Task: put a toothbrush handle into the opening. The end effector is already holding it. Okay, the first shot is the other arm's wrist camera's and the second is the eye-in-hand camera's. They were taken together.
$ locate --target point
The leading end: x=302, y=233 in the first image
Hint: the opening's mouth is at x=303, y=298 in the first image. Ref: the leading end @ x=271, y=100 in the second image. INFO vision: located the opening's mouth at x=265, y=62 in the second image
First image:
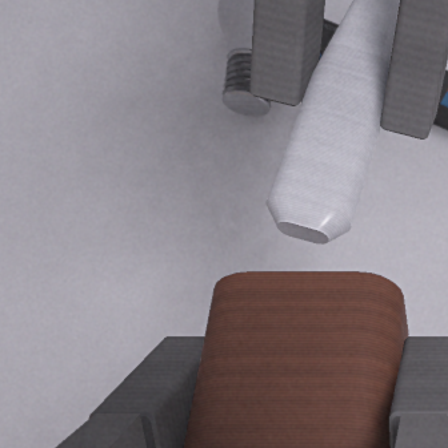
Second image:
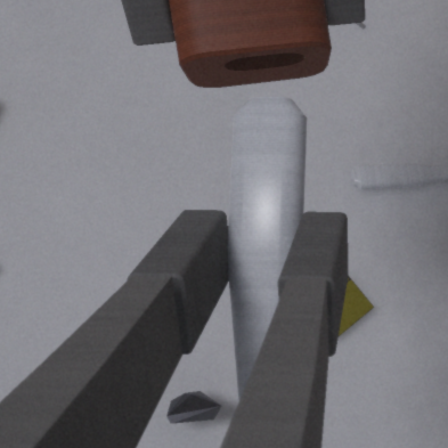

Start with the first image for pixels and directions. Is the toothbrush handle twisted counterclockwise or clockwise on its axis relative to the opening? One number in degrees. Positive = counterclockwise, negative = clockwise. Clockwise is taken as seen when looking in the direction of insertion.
+12
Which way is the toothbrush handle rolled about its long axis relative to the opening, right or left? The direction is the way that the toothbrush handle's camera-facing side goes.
right
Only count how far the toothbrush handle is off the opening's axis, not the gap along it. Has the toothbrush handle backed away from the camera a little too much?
No
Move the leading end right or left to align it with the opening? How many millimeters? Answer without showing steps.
right, 1.6 mm
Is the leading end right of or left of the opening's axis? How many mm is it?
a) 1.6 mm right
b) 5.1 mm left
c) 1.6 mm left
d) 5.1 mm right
c
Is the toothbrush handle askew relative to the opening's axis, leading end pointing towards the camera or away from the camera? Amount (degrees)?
away, 8 degrees
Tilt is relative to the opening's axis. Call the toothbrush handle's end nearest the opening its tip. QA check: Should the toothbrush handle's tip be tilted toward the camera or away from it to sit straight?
The tip should be tilted 8° toward the camera.
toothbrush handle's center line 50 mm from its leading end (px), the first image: x=367, y=38
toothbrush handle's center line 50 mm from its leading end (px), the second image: x=262, y=322
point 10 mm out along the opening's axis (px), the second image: x=271, y=103
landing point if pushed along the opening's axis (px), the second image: x=264, y=54
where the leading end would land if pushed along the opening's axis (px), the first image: x=297, y=279
